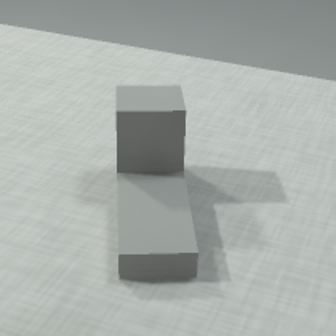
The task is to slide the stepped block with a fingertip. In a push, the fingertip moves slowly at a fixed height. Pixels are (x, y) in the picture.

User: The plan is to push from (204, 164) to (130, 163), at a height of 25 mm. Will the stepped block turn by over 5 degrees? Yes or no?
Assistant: No
